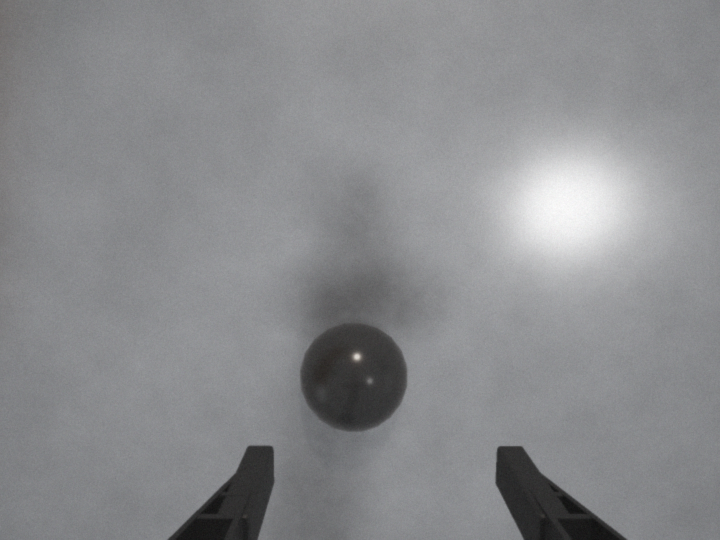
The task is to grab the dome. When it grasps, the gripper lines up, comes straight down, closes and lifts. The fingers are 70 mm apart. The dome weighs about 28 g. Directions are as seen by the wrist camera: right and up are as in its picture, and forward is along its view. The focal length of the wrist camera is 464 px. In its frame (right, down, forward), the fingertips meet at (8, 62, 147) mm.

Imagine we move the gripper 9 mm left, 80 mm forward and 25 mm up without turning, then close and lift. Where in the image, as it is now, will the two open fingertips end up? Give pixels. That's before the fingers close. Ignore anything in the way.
(286, 345) and (430, 345)

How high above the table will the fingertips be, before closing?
15 mm

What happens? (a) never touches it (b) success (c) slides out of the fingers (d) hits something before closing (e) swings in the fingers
c

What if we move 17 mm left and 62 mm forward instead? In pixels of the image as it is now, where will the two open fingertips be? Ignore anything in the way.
(261, 406) and (416, 407)

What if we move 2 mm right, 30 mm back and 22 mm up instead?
(259, 429) and (537, 429)

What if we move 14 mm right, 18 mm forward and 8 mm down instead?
(321, 467) and (518, 467)
